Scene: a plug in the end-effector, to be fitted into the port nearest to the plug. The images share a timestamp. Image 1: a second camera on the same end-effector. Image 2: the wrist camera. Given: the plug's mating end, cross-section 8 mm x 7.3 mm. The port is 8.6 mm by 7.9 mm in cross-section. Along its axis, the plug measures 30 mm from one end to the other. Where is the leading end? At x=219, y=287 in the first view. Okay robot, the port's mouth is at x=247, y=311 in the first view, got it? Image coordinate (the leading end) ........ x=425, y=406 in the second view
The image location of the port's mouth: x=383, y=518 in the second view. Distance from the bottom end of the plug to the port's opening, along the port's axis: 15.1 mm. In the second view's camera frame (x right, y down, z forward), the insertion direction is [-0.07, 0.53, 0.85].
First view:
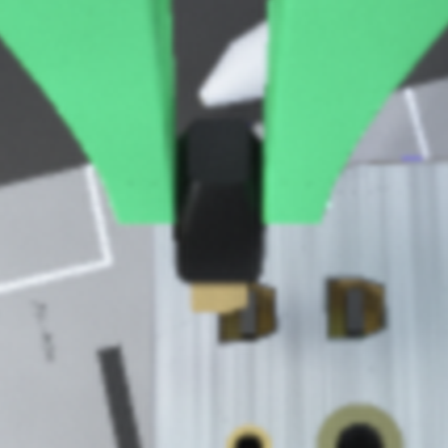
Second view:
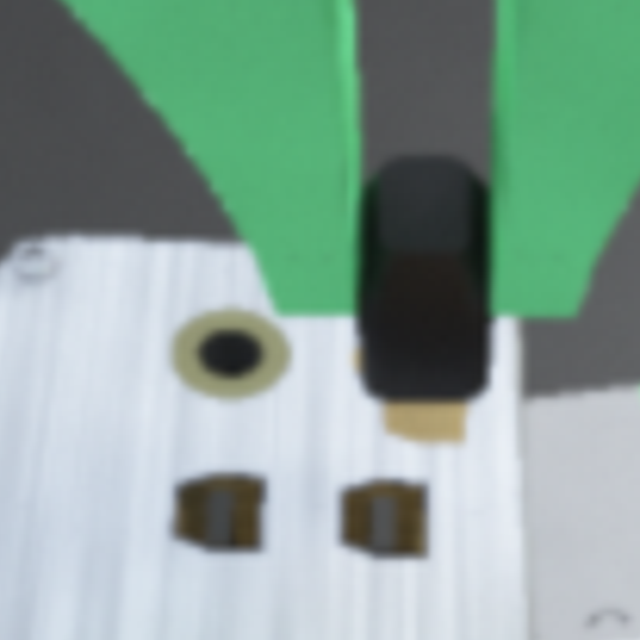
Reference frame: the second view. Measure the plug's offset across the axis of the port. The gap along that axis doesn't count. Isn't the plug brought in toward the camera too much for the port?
No
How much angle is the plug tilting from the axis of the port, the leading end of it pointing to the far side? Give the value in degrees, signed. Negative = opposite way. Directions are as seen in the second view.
11
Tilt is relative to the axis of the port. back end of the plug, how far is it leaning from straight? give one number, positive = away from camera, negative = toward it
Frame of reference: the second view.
-11°
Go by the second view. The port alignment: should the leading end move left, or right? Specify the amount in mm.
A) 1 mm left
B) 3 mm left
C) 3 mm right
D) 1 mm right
B
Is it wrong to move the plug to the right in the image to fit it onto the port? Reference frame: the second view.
Yes
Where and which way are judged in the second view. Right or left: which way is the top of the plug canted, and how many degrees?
Left, 3 degrees
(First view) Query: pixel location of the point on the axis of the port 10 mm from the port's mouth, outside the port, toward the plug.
x=243, y=288
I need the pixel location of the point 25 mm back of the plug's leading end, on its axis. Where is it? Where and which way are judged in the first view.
x=219, y=174
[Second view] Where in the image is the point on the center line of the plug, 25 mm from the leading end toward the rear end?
x=425, y=240
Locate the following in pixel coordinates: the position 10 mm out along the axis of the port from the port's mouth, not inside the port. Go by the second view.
x=388, y=452
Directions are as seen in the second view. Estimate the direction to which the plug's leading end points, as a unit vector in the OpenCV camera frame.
[0.00, 0.36, 0.93]
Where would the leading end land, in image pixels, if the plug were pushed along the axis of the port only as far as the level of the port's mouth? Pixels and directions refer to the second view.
x=413, y=507
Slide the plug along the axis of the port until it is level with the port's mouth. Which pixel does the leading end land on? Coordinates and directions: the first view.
x=227, y=321
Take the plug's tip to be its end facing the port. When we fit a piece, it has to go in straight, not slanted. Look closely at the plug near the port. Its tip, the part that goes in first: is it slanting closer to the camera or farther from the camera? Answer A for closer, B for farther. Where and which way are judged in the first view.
A
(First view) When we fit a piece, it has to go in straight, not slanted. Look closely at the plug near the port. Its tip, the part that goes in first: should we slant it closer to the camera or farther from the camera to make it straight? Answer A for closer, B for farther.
B
